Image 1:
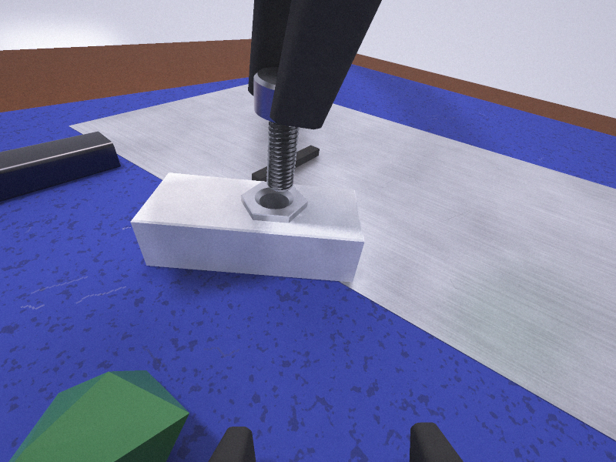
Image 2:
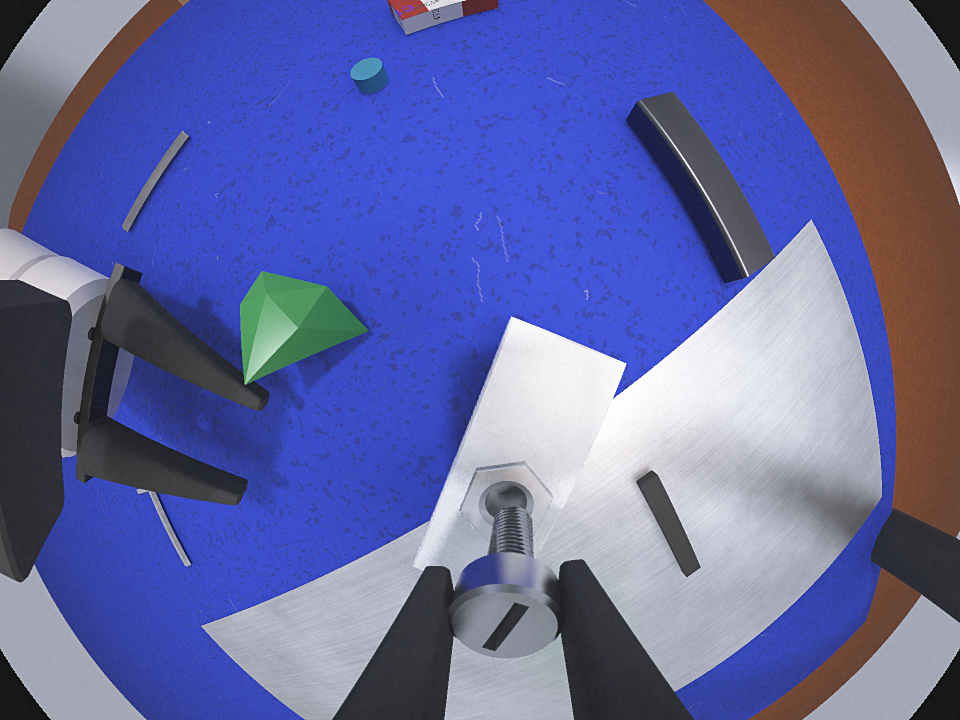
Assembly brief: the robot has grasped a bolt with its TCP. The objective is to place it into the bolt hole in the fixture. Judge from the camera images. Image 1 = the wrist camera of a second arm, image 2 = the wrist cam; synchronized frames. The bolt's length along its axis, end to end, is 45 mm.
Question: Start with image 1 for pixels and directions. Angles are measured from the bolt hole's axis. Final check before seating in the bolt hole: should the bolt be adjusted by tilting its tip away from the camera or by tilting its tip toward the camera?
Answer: It should be adjusted by tilting its tip 4° toward the camera.

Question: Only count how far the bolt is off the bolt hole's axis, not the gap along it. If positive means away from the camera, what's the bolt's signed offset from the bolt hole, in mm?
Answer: +2.7 mm

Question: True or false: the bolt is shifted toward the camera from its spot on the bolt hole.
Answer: False

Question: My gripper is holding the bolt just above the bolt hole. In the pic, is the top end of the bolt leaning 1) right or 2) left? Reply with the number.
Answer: 1

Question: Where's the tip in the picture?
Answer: [279, 184]

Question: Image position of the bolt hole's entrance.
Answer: [274, 197]

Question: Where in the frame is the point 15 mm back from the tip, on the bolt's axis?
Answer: [282, 154]

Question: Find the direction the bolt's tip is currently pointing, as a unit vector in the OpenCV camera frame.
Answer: [-0.12, 0.72, 0.68]

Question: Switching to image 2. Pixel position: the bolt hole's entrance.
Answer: [506, 505]

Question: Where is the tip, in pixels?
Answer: [513, 521]

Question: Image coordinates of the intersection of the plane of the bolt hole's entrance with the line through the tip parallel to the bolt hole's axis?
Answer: [512, 513]

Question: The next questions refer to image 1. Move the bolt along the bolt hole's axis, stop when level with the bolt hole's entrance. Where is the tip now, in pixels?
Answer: [279, 194]
